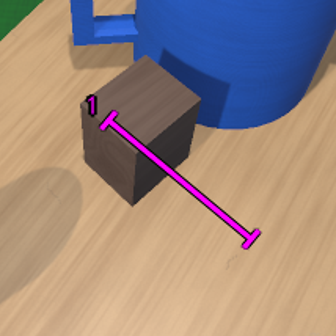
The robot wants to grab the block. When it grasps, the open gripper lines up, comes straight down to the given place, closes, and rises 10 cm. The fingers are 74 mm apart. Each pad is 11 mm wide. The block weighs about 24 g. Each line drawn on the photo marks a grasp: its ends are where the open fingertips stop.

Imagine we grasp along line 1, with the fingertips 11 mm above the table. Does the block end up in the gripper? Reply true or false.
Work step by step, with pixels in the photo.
Open fingertips: [108, 120] and [251, 239]
Way in: clear.
The fingers overlap it by 31 mm from their tips.
Width at the pads: 27 mm
Once gripped, the pads press on it head-on.
Weight: about 24 g
Center of mass: [138, 132], 1 mm horizontally from the middle of where it's gripped
The pads can hold that.
Answer: true
